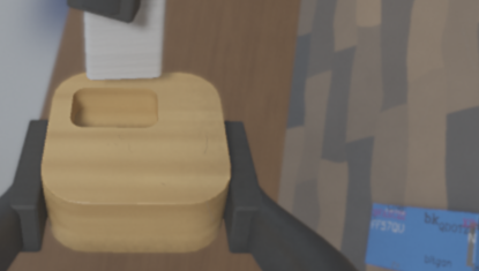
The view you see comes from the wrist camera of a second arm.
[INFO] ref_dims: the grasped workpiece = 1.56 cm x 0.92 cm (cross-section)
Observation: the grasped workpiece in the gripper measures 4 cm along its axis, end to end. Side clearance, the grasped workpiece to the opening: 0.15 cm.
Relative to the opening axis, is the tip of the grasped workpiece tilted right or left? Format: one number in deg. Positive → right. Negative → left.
-1
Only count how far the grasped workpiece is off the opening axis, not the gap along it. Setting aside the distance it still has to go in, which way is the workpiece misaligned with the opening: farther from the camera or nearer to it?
Farther
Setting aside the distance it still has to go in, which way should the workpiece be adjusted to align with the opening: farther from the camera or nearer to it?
Nearer
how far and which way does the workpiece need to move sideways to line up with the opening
2.0 mm left
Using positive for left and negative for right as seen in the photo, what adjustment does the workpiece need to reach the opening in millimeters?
+2.0 mm
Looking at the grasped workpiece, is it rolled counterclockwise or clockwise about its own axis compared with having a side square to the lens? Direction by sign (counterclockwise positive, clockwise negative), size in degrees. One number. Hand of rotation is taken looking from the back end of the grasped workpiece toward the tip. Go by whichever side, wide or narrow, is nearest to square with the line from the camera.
4
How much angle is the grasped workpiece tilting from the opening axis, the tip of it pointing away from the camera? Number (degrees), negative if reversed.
-2
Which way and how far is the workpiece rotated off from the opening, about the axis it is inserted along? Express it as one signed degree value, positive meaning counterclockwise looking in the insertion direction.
+5°
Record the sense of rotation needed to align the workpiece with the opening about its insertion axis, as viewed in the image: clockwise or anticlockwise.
clockwise
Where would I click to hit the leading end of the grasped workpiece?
(123, 67)
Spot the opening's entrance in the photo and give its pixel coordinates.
(114, 107)
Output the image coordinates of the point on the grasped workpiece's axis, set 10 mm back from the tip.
(123, 29)
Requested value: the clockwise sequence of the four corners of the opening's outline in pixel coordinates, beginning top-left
(73, 87), (157, 88), (158, 128), (68, 127)
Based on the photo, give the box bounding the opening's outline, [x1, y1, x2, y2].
[68, 87, 158, 128]
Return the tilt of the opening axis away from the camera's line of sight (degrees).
45°
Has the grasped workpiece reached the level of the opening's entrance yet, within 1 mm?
no
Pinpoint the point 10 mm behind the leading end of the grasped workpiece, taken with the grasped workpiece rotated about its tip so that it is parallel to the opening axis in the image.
(122, 30)
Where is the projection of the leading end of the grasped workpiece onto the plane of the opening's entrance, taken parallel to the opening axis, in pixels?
(123, 92)
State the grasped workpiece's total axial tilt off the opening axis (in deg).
3°
